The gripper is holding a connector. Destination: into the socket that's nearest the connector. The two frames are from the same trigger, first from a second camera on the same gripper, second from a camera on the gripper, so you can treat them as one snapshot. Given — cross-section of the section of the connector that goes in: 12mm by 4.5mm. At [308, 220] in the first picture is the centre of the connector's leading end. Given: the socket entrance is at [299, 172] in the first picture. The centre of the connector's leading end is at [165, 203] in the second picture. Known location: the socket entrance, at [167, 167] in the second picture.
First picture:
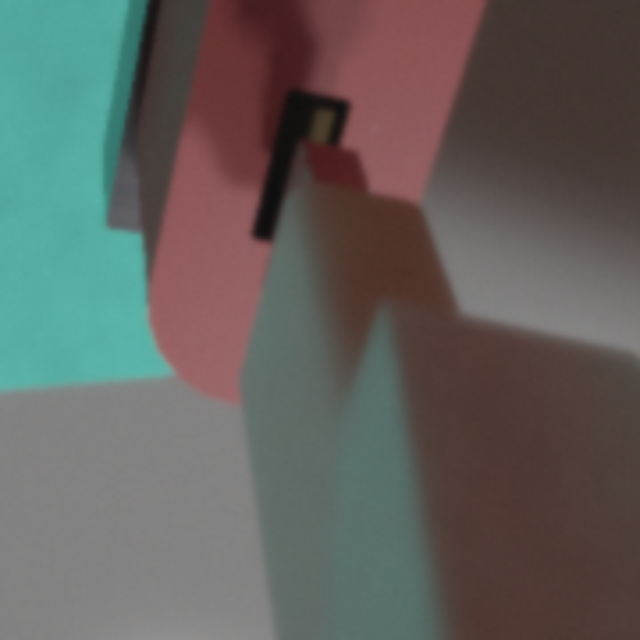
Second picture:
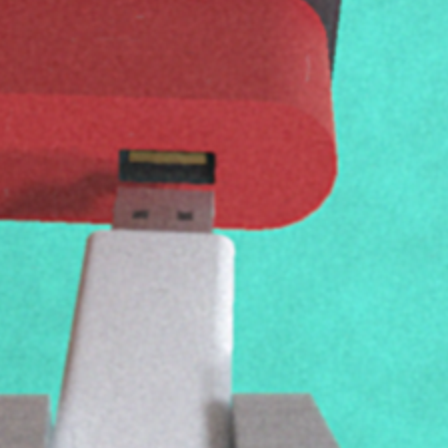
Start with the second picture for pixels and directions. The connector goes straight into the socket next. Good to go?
Yes. It's lined up and straight, so push it straight in.
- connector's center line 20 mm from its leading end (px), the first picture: [343, 363]
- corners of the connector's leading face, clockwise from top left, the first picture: [299, 137], [359, 149], [316, 296], [259, 286]
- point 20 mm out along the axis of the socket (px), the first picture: [331, 301]
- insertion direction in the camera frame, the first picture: [-0.10, -0.67, 0.73]
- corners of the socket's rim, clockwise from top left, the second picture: [117, 148], [217, 151], [215, 185], [118, 182]
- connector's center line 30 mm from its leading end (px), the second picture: [149, 367]
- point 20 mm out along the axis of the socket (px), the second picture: [157, 262]
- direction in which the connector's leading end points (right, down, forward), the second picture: [0.08, -0.67, 0.74]
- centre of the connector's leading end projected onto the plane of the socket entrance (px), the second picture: [168, 168]
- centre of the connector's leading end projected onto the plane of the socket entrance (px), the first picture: [297, 173]
